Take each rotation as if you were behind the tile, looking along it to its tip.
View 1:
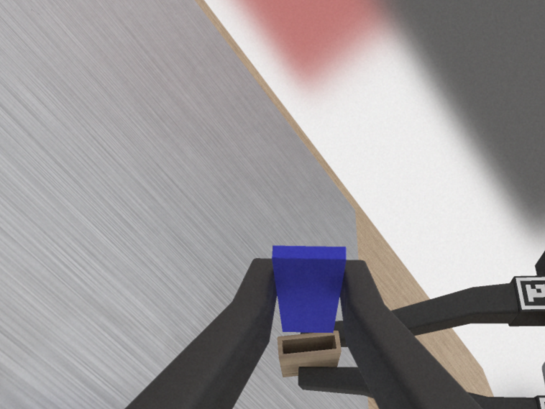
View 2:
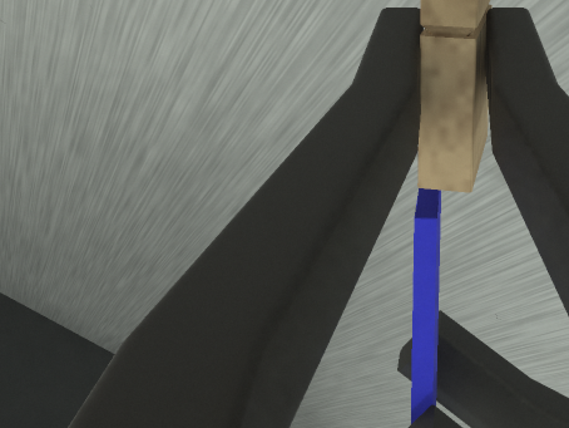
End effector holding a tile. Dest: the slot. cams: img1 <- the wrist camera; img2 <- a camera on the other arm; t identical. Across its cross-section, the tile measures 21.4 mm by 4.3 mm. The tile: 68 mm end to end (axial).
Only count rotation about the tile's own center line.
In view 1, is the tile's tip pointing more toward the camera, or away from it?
Away
